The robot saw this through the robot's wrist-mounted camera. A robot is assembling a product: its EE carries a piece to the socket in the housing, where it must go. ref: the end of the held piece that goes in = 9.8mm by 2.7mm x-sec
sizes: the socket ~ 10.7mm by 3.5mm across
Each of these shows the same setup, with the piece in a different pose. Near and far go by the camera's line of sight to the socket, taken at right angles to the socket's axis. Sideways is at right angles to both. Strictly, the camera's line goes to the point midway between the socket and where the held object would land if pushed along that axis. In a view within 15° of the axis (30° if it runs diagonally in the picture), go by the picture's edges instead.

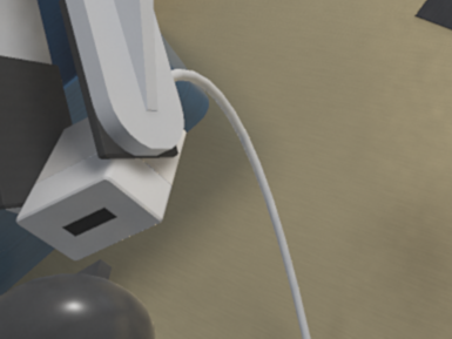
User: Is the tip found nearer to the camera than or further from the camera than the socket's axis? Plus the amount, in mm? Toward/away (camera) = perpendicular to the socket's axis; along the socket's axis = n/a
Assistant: further, 0.2 mm
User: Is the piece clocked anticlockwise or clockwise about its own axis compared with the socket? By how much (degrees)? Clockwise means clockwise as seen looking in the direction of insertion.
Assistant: anticlockwise, 2 degrees
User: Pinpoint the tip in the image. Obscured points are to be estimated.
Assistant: (85, 274)

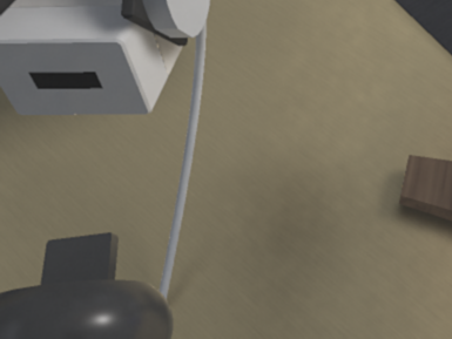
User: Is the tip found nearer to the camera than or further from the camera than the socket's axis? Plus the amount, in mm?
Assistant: further, 13.4 mm
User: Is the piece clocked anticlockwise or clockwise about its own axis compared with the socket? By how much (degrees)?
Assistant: clockwise, 1 degree
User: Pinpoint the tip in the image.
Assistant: (83, 237)

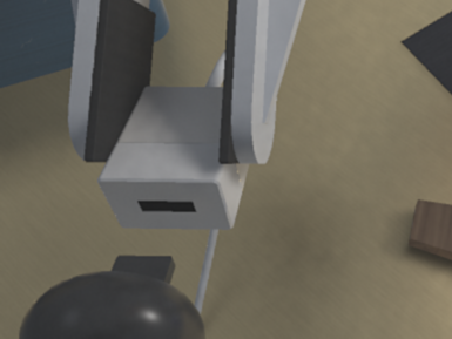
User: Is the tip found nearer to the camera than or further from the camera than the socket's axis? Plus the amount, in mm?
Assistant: 0.0 mm
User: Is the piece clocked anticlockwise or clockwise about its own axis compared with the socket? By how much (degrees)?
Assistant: 0 degrees
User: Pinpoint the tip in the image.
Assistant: (147, 259)

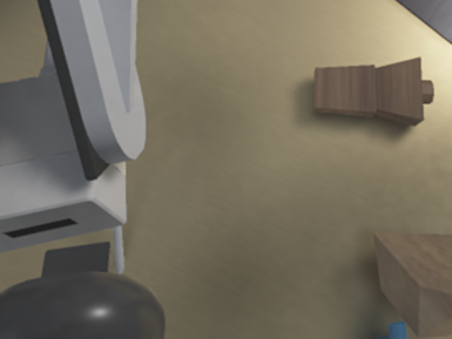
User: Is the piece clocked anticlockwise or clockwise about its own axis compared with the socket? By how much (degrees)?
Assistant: clockwise, 8 degrees
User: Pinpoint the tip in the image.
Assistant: (80, 248)

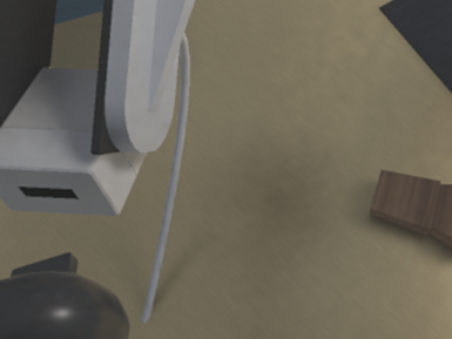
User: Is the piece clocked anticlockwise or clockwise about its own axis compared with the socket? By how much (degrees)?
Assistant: anticlockwise, 5 degrees
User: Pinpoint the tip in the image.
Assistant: (45, 263)
